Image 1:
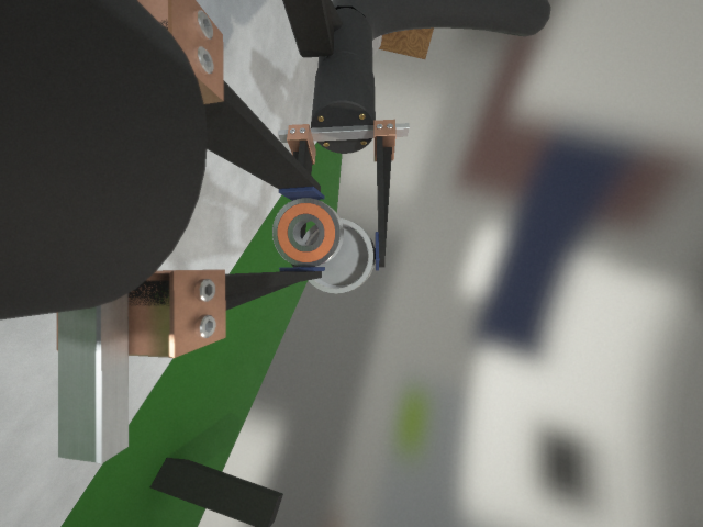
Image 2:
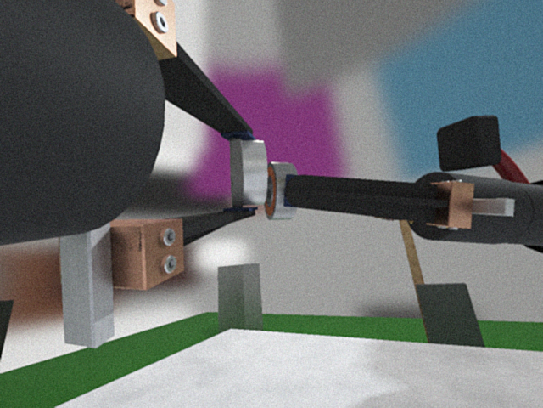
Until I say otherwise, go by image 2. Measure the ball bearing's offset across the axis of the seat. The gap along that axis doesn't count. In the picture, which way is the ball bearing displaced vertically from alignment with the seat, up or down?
Down

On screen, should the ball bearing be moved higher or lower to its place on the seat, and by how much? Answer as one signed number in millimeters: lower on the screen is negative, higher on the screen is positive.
+13.4 mm

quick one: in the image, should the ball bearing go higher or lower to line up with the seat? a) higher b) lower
a

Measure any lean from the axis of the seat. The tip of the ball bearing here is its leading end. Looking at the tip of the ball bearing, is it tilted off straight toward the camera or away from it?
Toward

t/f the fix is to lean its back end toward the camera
true

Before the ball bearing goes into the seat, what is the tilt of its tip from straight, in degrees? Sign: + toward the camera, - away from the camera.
+3.0°

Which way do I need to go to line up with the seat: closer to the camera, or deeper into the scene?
Deeper into the scene.

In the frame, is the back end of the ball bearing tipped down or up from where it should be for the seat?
down
